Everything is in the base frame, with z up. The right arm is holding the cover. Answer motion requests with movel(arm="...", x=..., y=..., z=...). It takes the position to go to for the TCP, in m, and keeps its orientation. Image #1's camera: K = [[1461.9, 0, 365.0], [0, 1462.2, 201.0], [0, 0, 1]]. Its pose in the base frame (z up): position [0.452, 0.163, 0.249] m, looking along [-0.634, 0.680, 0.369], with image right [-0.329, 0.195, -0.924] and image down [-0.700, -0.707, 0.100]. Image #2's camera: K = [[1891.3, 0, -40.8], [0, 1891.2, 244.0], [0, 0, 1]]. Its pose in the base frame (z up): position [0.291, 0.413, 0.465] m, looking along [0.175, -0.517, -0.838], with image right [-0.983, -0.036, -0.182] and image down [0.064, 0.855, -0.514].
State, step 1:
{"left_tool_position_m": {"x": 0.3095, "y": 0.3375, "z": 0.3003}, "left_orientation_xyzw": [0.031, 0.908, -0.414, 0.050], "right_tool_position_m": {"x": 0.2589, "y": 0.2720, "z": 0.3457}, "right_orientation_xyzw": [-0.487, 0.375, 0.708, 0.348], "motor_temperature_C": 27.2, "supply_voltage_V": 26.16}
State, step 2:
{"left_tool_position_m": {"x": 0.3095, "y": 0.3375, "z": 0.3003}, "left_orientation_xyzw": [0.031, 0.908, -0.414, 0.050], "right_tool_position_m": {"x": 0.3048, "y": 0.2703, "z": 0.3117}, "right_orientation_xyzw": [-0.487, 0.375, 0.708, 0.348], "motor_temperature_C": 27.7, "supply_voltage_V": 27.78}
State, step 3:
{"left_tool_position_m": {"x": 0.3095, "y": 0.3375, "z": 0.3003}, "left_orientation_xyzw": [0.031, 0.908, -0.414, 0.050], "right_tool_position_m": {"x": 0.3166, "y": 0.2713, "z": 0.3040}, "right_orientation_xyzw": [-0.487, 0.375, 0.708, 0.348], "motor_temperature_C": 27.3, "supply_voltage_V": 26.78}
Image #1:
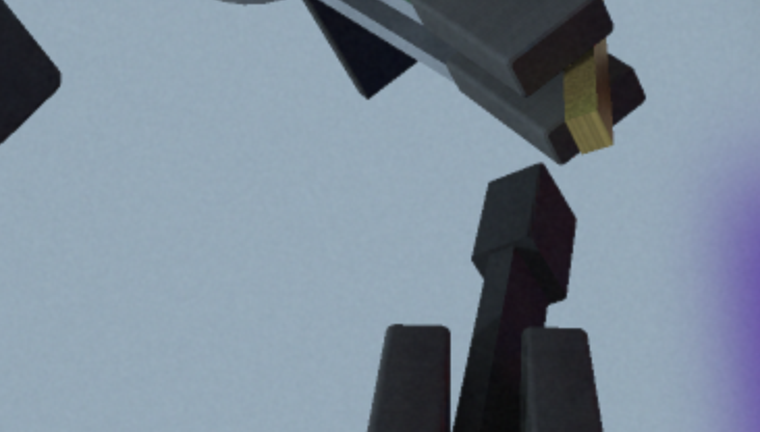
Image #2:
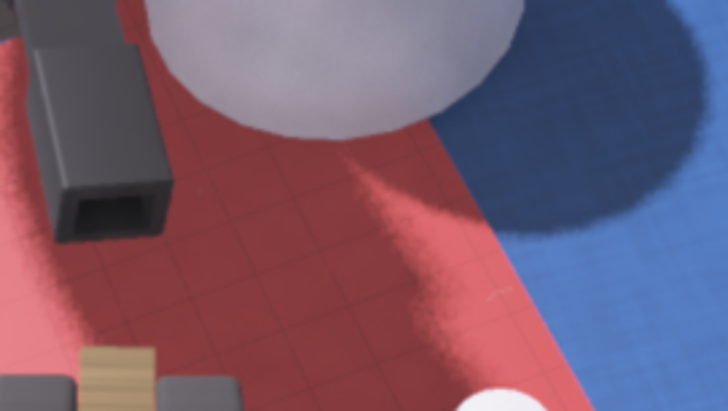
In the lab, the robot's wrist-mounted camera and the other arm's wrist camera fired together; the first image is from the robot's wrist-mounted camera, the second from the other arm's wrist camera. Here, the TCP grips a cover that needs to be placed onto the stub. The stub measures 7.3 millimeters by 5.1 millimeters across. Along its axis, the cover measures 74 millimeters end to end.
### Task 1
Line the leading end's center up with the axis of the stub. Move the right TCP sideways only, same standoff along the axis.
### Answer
movel(arm="right", x=0.3173, y=0.2724, z=0.2951)
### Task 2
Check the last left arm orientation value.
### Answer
[0.031, 0.908, -0.414, 0.050]
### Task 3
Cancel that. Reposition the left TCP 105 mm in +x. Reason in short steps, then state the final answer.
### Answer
Now at {"x": 0.3095, "y": 0.3375, "z": 0.3003}
Move by {"x": 0.1050, "y": 0.0000, "z": 0.0000}
x: 0.3095 + 0.1050 = 0.4145
y: 0.3375 + 0.0000 = 0.3375
z: 0.3003 + 0.0000 = 0.3003
So: movel(arm="left", x=0.4145, y=0.3375, z=0.3003)
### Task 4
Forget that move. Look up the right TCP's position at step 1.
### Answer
{"x": 0.2589, "y": 0.2720, "z": 0.3457}
